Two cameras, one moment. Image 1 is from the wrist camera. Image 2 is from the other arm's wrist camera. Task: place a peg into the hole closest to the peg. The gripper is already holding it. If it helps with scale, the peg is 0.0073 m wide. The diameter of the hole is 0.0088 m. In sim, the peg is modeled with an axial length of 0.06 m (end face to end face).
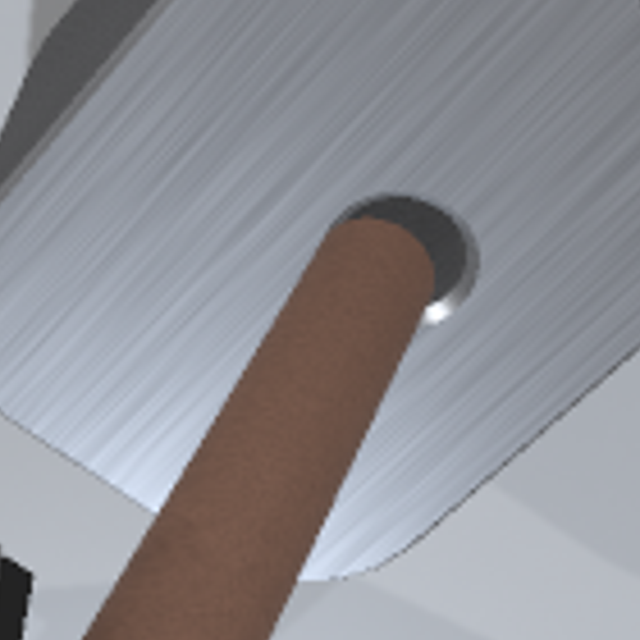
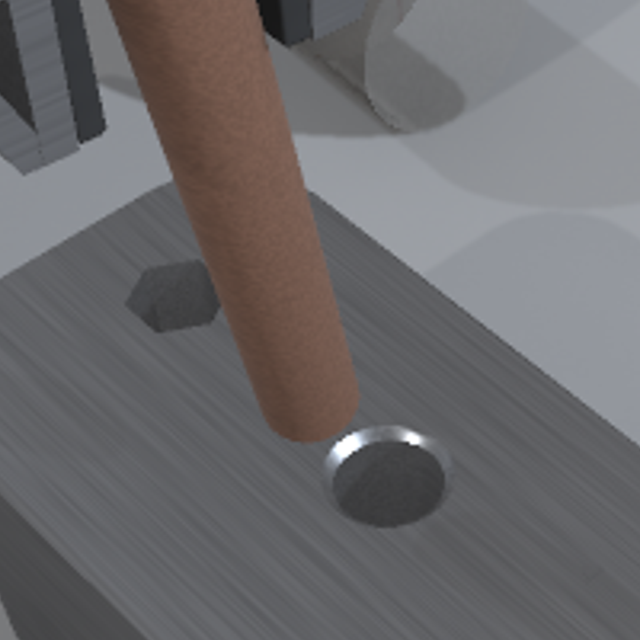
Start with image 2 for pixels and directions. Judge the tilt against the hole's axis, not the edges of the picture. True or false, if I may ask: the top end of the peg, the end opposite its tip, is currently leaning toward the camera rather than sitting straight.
True

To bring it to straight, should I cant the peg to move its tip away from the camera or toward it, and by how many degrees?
Tip toward the camera, 13.2°

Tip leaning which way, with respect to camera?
Away from the camera.

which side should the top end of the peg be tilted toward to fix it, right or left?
right

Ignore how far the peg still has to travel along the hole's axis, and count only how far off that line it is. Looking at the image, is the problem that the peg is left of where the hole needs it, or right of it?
It's left of it.

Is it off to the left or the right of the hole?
left
